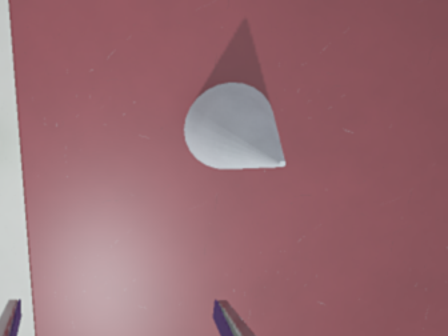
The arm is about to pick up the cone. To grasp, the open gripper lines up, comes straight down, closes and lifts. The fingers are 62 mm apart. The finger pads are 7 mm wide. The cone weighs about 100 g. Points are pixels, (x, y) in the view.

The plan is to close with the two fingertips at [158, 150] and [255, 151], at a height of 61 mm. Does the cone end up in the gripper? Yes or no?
No
